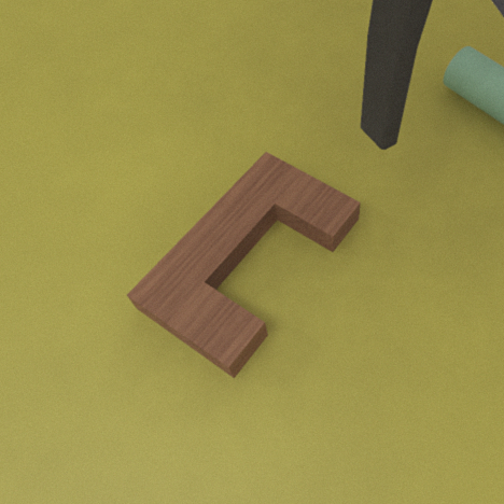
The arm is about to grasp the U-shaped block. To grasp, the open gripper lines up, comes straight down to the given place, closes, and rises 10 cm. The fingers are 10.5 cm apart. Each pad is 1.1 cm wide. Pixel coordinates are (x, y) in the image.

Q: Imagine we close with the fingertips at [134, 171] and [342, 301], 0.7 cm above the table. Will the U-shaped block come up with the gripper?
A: Yes.
